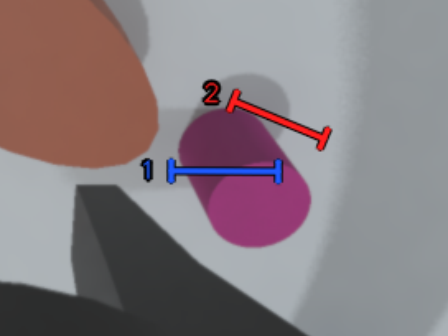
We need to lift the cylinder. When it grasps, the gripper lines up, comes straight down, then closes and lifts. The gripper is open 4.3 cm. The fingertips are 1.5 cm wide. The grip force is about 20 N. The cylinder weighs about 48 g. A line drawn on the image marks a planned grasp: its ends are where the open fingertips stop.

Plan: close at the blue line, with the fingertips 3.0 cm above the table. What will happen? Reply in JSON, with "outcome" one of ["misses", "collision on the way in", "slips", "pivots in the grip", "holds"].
{"outcome": "collision on the way in"}
